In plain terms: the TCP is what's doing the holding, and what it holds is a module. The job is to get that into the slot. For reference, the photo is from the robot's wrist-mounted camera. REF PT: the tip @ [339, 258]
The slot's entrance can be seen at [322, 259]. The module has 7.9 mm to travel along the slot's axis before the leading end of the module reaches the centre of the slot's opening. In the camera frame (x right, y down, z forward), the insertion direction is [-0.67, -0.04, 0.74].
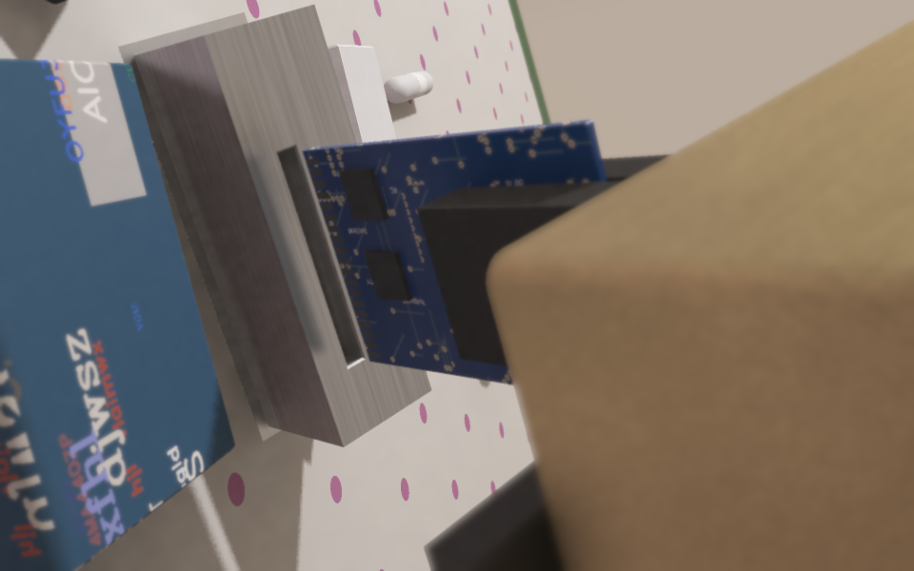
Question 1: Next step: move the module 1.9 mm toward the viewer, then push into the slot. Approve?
Not yet. That move goes the wrong way. Shift the module 1.9 mm away from the viewer. Then push it straight in.
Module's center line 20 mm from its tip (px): [413, 261]
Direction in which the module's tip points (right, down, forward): [-0.68, -0.04, 0.73]
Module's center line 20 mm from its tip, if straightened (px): [413, 261]
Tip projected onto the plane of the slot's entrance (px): [314, 257]
